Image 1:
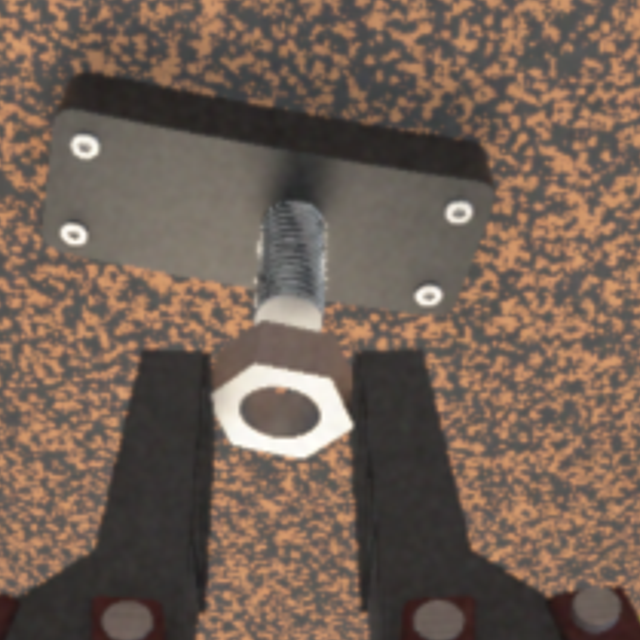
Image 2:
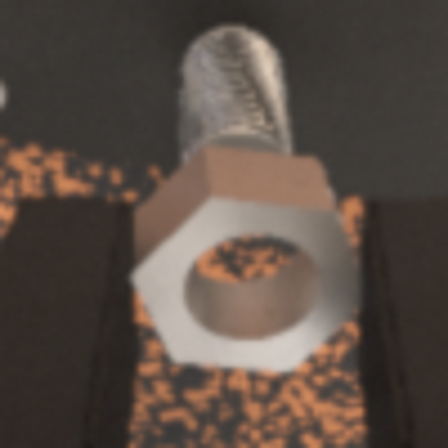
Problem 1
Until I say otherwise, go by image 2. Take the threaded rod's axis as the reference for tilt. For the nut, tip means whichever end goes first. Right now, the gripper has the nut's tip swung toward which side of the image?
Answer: Left
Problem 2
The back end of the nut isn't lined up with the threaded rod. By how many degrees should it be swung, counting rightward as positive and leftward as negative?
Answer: -3.9°
